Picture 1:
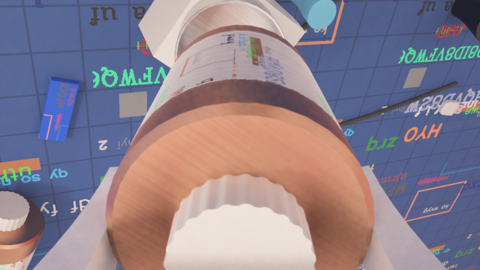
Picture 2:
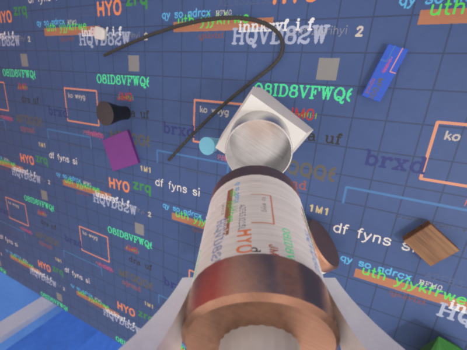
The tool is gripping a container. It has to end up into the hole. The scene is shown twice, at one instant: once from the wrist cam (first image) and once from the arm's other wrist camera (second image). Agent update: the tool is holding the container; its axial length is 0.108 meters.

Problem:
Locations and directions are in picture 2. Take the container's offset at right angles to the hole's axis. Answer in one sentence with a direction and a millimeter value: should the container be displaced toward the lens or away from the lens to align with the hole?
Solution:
It should be displaced 5 mm toward the lens.
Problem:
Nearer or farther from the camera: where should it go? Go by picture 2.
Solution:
nearer
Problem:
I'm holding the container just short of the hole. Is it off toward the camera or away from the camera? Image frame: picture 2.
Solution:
It's off away from the camera.
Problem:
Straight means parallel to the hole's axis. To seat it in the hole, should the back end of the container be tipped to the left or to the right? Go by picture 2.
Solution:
left
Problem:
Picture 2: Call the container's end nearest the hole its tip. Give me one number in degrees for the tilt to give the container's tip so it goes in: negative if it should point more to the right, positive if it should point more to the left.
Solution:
-4°
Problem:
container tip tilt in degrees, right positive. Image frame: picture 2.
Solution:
-4
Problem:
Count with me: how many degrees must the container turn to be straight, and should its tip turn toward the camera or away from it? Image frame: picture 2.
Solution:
2 degrees, away from the camera.
